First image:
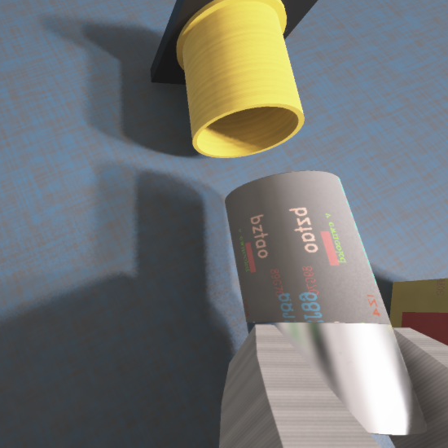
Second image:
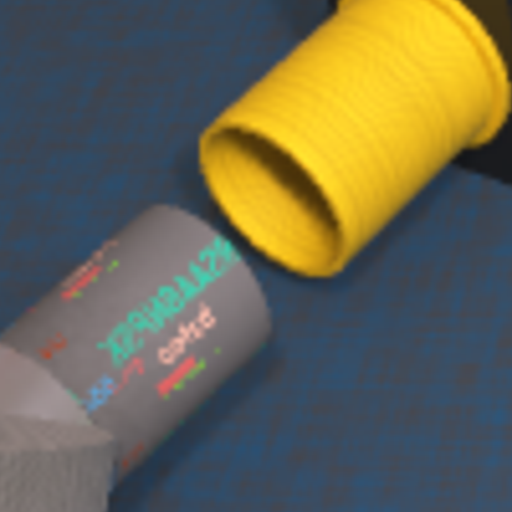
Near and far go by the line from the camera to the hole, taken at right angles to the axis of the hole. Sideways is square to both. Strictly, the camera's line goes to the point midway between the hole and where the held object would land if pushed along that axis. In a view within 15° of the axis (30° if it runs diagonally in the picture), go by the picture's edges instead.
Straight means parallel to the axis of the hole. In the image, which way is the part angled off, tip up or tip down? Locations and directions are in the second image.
Tip down

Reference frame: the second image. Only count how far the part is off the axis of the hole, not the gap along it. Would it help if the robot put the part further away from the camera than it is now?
Yes

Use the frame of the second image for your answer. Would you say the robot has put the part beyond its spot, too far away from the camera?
No

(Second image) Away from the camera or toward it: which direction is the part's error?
Toward the camera.

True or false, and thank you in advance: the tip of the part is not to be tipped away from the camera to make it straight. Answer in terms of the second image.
True

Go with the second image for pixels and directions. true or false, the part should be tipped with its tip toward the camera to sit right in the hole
true
